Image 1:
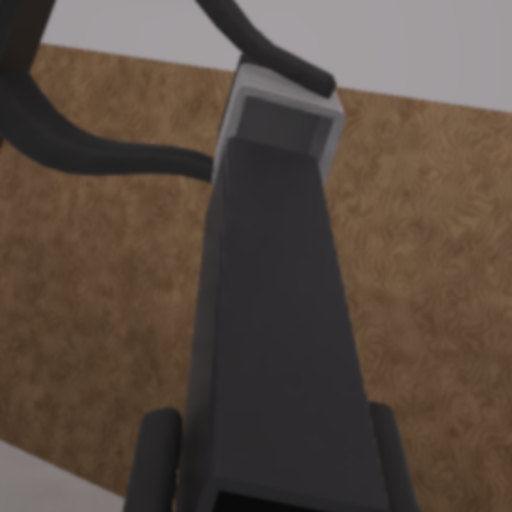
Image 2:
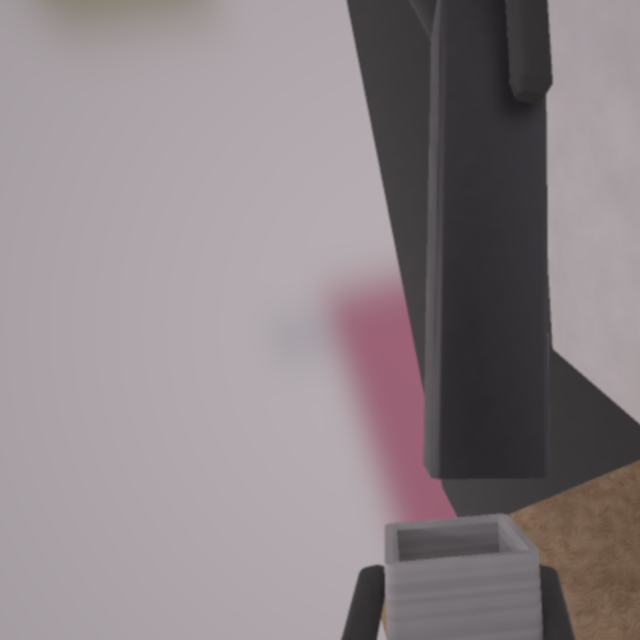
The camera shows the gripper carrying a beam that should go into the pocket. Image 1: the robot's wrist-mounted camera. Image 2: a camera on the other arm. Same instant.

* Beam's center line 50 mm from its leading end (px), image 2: [483, 203]
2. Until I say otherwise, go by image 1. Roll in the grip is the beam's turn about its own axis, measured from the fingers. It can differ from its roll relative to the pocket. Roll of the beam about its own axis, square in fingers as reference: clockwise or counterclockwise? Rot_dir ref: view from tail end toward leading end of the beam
Clockwise
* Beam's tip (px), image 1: [261, 188]
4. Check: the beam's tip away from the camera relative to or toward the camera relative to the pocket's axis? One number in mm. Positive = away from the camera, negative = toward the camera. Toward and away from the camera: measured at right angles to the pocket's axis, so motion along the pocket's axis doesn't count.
+4
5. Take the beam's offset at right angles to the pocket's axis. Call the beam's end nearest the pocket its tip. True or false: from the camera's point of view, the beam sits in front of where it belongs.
False
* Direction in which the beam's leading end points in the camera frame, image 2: [-0.01, 0.99, -0.12]
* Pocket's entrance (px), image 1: [278, 150]
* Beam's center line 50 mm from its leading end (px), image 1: [267, 336]
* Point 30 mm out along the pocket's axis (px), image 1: [282, 204]
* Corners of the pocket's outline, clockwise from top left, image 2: [396, 525], [497, 517], [523, 548], [399, 559]
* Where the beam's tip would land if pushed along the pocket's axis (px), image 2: [485, 537]
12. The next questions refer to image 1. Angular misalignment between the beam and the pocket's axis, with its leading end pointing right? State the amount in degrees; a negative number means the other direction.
0
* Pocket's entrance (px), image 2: [454, 536]
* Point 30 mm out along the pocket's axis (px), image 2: [447, 371]
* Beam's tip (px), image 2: [481, 470]
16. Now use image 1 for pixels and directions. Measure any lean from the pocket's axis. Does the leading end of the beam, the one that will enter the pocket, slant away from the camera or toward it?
toward
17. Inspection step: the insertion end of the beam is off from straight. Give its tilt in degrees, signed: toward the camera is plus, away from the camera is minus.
4°
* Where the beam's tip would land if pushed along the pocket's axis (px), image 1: [261, 168]
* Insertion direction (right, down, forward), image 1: [-0.02, -0.23, 0.97]
